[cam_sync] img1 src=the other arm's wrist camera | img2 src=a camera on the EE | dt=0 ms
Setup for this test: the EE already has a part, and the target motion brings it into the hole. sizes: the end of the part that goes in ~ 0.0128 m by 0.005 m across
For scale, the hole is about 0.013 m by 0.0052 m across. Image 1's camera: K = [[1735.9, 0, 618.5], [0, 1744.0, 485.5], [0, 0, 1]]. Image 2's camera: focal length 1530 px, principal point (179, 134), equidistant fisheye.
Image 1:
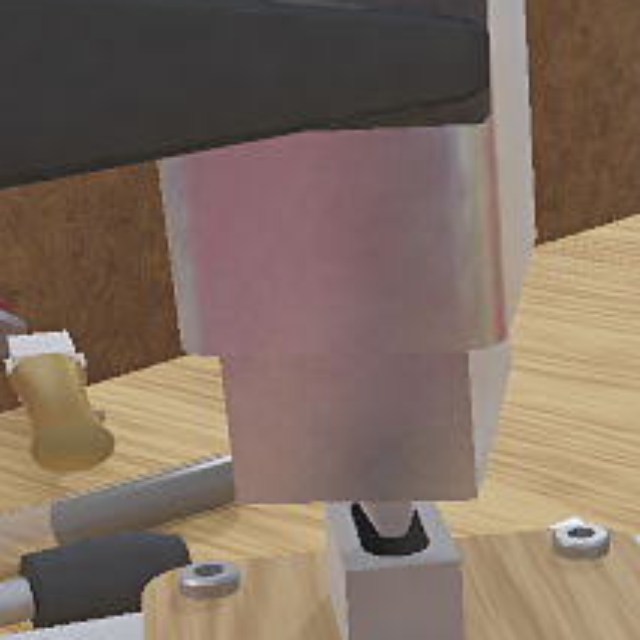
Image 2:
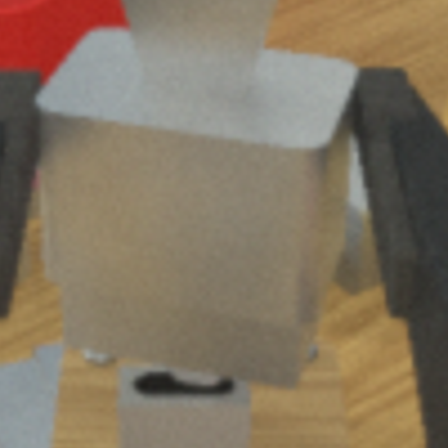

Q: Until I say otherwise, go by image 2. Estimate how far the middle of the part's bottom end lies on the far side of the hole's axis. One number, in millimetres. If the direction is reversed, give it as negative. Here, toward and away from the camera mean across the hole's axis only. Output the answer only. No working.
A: 0.4
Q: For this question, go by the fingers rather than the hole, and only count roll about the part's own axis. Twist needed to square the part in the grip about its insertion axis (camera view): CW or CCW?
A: CCW
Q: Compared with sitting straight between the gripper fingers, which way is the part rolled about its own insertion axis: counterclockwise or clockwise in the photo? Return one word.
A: clockwise
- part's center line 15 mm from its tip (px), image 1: (380, 336)
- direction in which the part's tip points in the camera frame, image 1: [0.03, 0.93, 0.38]
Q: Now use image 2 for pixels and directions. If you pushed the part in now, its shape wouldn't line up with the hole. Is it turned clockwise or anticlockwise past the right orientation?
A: It's turned clockwise past it.
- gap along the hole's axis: 0.7 mm
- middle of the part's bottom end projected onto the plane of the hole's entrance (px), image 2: (195, 382)
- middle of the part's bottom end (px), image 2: (195, 378)
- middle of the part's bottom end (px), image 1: (396, 523)
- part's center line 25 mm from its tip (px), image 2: (198, 211)
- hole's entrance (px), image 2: (184, 384)
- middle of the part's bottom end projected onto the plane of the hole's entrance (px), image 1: (396, 531)
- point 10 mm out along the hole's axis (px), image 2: (183, 319)
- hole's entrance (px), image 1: (388, 524)
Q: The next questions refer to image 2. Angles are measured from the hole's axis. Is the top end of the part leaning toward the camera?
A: Yes
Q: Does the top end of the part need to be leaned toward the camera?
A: No
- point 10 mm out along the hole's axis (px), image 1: (382, 402)
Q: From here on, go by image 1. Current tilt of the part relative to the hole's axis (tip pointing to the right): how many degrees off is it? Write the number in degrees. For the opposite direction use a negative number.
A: 1.8
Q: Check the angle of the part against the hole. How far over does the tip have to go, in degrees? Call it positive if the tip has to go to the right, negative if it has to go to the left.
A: -1.8°
